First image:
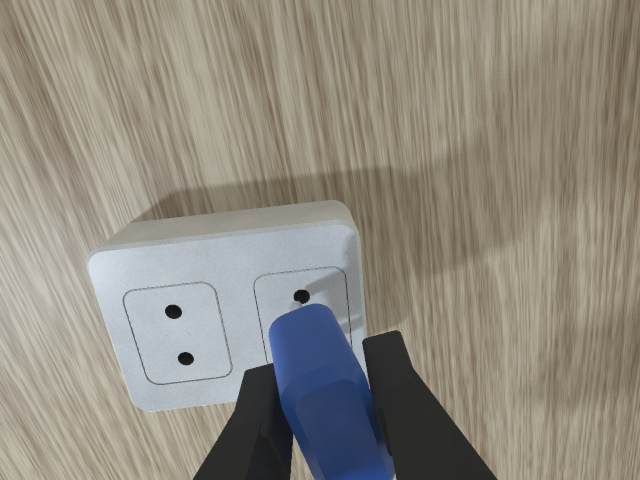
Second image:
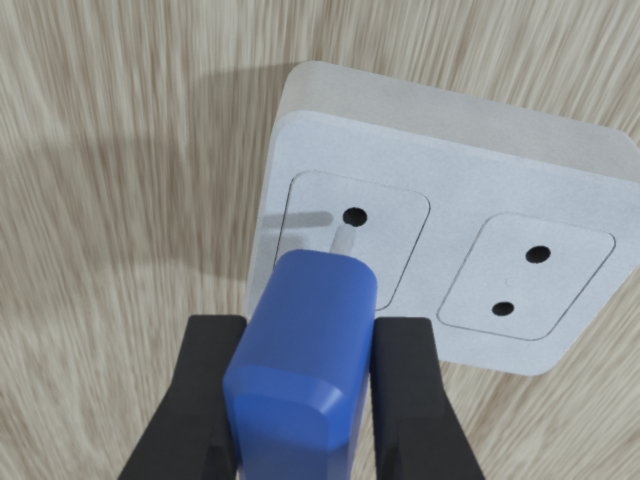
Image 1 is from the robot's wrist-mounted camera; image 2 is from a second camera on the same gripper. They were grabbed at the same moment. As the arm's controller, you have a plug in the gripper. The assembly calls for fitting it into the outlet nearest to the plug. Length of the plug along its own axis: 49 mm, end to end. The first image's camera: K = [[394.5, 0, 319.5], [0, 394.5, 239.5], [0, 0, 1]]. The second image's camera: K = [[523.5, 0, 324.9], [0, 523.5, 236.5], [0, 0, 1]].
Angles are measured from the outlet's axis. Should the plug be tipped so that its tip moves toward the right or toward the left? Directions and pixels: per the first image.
Its tip should move toward the right.
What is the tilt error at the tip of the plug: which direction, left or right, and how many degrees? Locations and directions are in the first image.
Left, 9.6°
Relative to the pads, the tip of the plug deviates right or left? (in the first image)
Left
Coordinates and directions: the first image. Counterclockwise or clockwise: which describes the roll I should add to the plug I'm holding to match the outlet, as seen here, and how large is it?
Clockwise, 11.5°.
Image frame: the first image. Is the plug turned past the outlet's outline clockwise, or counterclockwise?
counterclockwise
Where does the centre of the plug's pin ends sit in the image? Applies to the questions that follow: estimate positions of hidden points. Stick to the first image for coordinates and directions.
(304, 329)
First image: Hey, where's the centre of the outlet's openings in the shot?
(304, 321)
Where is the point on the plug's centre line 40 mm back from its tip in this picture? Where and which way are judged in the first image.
(335, 417)
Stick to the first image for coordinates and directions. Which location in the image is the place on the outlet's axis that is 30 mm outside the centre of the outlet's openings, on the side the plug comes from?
(306, 379)
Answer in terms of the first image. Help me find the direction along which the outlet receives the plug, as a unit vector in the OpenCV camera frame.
[-0.05, -0.34, 0.94]
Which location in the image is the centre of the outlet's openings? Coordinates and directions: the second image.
(345, 248)
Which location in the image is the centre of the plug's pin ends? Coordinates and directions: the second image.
(345, 264)
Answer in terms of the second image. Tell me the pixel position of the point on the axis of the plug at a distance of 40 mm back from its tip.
(299, 416)
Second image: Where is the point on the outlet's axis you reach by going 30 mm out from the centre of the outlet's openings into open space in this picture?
(340, 352)
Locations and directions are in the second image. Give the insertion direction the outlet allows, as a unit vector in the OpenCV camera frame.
[0.06, -0.64, 0.77]
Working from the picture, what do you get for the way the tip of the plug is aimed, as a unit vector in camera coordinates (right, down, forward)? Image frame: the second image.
[0.22, -0.60, 0.77]
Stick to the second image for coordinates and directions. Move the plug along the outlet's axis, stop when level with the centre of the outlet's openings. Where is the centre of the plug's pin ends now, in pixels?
(346, 248)
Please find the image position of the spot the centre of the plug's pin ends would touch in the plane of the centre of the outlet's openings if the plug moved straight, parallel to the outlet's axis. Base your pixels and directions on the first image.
(304, 321)
